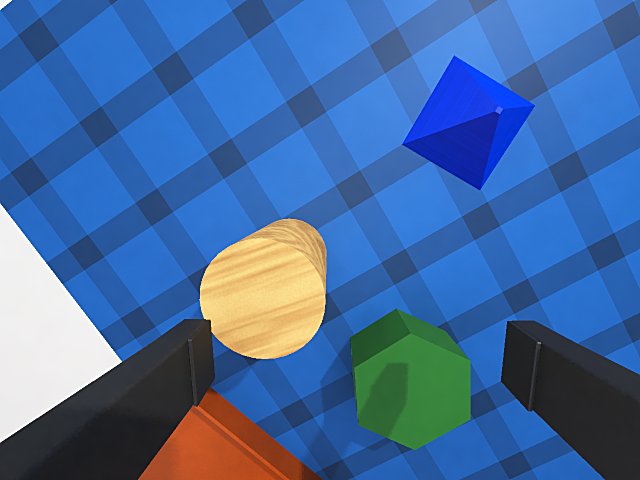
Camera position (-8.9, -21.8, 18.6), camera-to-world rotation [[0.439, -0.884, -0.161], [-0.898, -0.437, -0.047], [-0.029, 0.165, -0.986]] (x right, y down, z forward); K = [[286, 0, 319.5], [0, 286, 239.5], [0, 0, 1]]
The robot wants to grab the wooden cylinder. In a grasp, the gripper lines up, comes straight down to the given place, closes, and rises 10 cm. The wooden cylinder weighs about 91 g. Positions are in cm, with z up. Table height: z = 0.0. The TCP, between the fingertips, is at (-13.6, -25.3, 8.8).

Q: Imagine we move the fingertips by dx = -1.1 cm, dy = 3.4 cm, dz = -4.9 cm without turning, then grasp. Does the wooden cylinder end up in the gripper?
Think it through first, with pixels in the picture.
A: Open fingertips: (184, 290) and (381, 290)
Their height above the table: 3.9 cm
Way in: clear.
The fingers overlap it by 4.2 cm from their tips.
Width at the pads: 4.8 cm
Once gripped, the pads press on it head-on.
Weight: about 91 g
Center of mass: (279, 272), 1.2 cm horizontally from the middle of where it's gripped
The pads can hold that.
Answer: Yes
